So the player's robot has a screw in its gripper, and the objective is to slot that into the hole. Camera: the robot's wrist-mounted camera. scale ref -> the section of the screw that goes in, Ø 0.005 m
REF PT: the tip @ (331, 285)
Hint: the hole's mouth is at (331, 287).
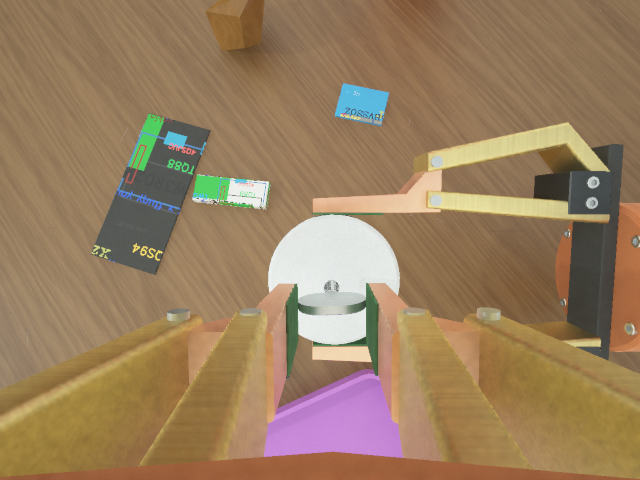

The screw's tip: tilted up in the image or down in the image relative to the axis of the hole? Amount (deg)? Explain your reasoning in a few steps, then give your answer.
Tip at (331, 285)
20 mm back along its center line: (331, 301)
If it were straight, that would be at (331, 298)
The difference has a component of 3.0 px down in the image
At about 2.95 px/mm, that's 3.0 / 2.95 = 1.0 mm
Its rear end leans asin(1.0 / 20) = 3° that way, so its tip points up in the image
=> 3° up
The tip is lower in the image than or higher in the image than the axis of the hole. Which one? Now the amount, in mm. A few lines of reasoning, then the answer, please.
Tip at (331, 285), hole at (331, 287)
Gap along the axis ≈ 7.7 mm
Pushed straight in, it lands at (331, 281)
Its miss has a component of 6.0 px up in the image
Scale that way ≈ 2.46 px/mm
Offset = 6.0 / 2.46 = 2.4 mm
=> 2.4 mm higher
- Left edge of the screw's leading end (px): (325, 285)
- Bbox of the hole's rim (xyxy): [324, 280, 339, 295]
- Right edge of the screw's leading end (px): (338, 285)
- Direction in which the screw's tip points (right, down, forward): [0.03, -0.14, 0.99]
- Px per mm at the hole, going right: 2.5
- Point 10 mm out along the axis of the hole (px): (331, 293)
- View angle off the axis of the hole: 12°
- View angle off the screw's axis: 15°
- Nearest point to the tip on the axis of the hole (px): (331, 292)
